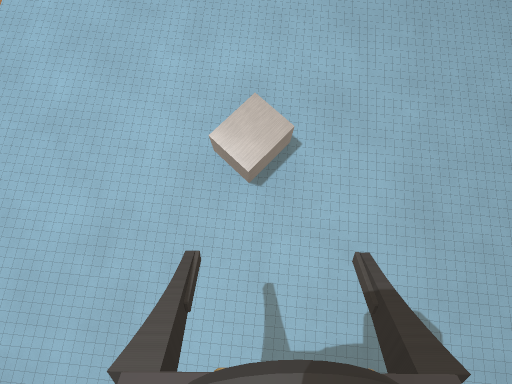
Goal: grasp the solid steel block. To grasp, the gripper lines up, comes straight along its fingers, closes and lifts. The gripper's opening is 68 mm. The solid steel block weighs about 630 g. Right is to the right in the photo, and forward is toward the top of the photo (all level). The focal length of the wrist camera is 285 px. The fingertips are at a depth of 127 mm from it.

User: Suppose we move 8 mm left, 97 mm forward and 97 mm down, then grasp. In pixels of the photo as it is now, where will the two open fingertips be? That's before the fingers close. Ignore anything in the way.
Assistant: (216, 142) and (296, 143)

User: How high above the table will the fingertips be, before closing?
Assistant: 20 mm

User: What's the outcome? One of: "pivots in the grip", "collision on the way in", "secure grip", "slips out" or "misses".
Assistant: collision on the way in

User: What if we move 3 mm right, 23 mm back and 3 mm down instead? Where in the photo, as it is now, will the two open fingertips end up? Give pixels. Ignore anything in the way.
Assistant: (205, 307) and (361, 309)

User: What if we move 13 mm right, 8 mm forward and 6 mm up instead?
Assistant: (228, 234) and (385, 236)

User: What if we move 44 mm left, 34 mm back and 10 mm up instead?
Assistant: (77, 345) and (255, 346)

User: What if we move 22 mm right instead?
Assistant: (251, 254) and (403, 256)

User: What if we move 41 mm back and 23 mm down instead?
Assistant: (205, 342) and (344, 344)

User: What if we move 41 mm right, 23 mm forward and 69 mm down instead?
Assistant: (278, 224) and (375, 225)

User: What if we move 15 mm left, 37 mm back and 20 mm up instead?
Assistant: (141, 364) and (339, 366)

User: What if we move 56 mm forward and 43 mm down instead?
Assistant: (217, 166) and (323, 167)
